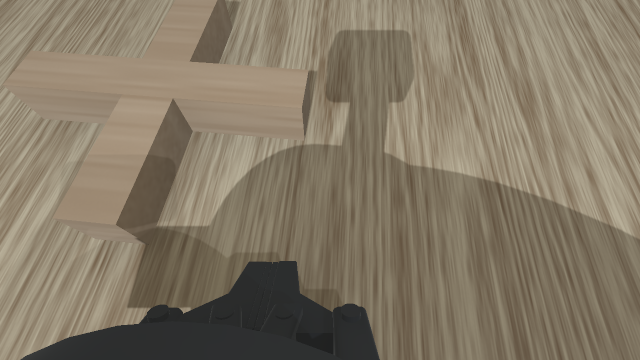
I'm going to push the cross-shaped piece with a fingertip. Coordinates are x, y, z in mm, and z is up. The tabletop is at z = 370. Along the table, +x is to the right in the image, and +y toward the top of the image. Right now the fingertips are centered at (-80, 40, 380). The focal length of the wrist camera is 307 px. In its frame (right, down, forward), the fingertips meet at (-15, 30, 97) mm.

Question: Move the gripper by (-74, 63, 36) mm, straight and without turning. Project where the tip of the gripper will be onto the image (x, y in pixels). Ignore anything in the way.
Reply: (36, 42)

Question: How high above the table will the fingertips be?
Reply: 46 mm

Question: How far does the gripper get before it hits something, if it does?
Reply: All the way

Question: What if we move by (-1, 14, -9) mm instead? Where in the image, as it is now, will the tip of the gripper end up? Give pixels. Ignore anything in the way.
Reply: (277, 240)

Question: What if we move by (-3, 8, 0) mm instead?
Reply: (266, 247)

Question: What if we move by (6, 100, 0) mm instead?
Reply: (302, 57)
